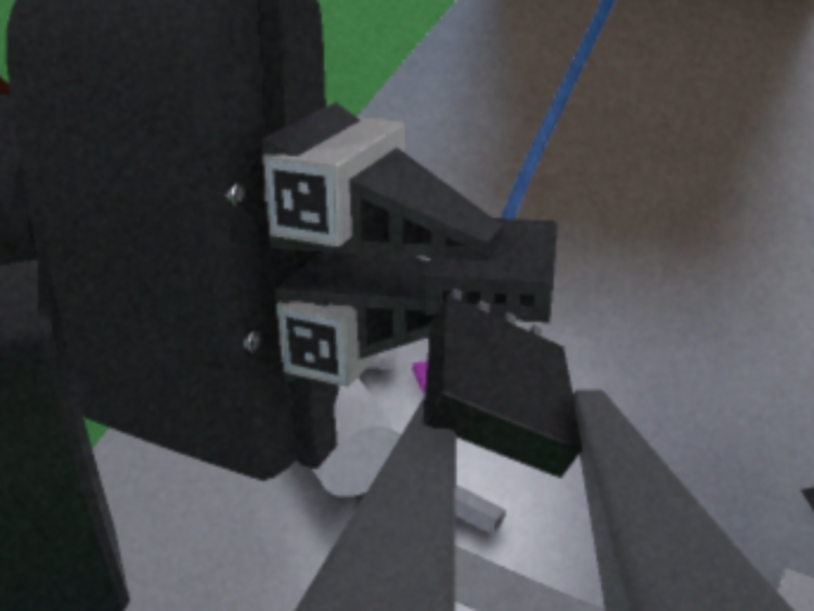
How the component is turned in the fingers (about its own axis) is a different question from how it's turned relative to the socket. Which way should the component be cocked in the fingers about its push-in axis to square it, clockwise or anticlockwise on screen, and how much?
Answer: anticlockwise, 27°
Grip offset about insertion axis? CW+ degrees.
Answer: +27°
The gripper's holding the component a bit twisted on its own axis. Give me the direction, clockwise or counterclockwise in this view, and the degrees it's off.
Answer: Clockwise, 27°
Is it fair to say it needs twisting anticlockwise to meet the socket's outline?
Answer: Yes
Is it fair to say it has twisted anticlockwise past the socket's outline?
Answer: No
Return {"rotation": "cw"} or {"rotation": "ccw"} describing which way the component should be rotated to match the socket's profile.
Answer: {"rotation": "ccw"}
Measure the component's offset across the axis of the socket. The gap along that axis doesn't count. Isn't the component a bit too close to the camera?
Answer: Yes
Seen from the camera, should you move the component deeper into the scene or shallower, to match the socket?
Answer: Deeper
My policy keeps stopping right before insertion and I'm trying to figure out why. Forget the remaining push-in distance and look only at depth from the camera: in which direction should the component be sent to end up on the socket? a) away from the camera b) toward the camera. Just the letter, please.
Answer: a
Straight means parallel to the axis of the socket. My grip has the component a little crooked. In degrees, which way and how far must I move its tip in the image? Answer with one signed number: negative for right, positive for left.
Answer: -8°
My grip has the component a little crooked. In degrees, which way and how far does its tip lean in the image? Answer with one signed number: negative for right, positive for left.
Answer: 8°
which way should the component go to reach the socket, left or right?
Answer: left
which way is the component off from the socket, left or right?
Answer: right
